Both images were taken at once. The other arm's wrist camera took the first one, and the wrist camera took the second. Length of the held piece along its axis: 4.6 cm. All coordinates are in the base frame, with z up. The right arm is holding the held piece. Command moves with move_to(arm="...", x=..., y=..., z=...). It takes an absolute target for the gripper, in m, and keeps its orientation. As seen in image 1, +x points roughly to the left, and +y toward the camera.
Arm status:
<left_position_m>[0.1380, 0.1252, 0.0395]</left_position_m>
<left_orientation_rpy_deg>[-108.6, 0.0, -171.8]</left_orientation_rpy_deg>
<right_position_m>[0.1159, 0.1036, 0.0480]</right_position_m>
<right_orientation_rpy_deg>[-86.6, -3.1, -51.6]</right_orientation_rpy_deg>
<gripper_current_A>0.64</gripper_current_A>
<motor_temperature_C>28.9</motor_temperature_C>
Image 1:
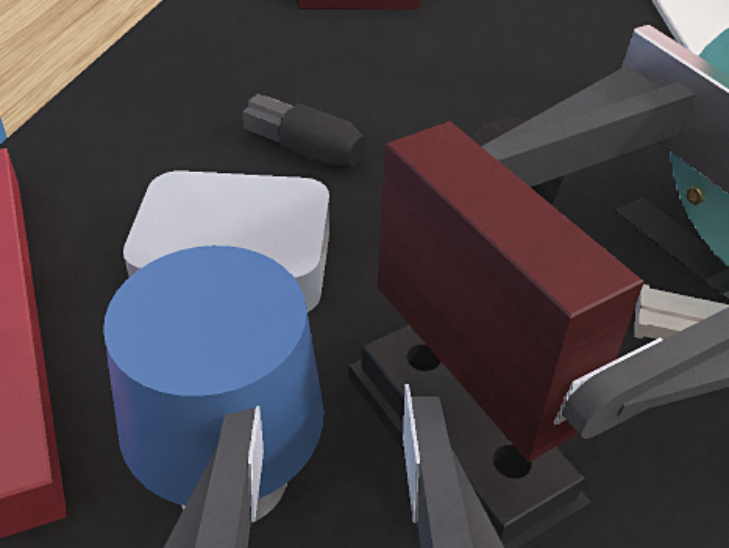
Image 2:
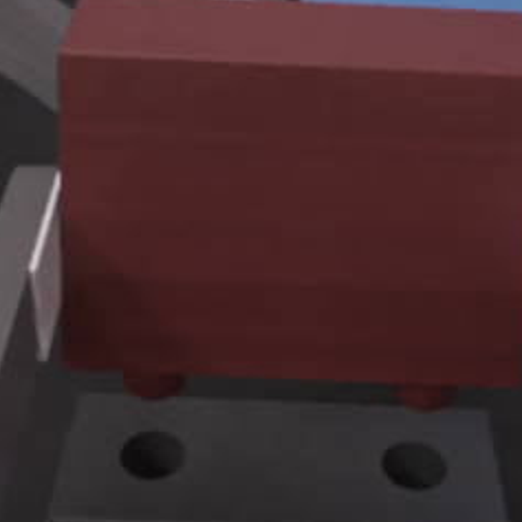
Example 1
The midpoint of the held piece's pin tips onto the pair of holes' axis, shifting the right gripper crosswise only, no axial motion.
move_to(arm="right", x=0.1159, y=0.1036, z=0.0480)
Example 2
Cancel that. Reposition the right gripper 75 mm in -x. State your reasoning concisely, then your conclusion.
Now at [0.1159, 0.1036, 0.0480]
Move by [-0.0750, 0.0000, 0.0000]
x: 0.1159 - 0.0750 = 0.0409
y: 0.1036 + 0.0000 = 0.1036
z: 0.0480 + 0.0000 = 0.0480
Answer: move_to(arm="right", x=0.0409, y=0.1036, z=0.0480)
